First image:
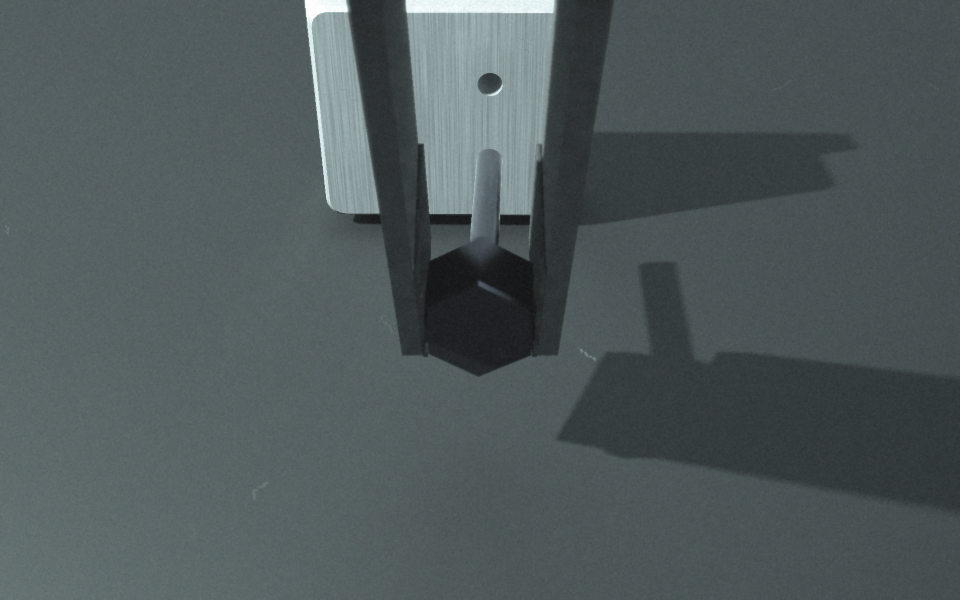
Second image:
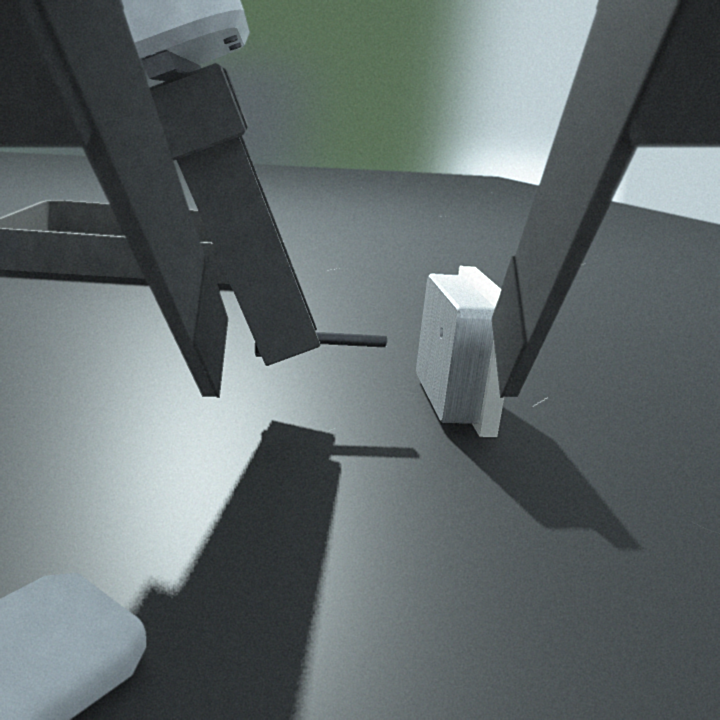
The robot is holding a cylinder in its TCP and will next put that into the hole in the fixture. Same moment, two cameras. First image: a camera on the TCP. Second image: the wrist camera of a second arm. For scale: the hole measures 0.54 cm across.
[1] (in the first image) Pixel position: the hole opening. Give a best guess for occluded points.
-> [490, 84]
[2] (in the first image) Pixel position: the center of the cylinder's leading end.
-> [489, 158]
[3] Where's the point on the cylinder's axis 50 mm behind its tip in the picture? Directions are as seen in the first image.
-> [479, 313]
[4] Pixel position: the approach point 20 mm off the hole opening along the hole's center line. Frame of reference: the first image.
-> [489, 128]
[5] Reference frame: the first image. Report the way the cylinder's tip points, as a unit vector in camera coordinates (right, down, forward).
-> [0.04, -0.61, 0.79]
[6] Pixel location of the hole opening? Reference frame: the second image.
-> [441, 332]
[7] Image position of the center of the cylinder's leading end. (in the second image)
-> [386, 341]
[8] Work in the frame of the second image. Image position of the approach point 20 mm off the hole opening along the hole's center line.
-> [395, 330]
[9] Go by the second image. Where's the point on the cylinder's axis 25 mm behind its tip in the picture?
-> [327, 338]
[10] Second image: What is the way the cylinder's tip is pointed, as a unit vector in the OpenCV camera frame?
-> [0.99, 0.05, 0.11]
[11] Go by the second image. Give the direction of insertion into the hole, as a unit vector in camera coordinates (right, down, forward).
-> [0.99, 0.04, 0.14]
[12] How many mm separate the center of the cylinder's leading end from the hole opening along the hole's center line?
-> 23.3 mm
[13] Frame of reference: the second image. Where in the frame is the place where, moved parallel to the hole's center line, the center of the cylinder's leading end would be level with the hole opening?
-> [439, 344]
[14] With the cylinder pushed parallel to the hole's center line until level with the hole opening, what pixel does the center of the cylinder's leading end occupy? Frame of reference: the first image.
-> [490, 105]
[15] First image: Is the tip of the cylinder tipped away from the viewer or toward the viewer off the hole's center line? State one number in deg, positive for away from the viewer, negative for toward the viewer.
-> 0
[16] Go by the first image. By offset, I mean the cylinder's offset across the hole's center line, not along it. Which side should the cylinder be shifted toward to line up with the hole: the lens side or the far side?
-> the lens side
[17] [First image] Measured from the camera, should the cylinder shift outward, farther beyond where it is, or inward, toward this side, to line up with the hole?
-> Inward
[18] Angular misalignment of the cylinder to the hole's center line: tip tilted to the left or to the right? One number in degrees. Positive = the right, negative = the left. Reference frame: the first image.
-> 2
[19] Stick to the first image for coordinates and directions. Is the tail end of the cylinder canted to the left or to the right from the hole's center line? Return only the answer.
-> Left
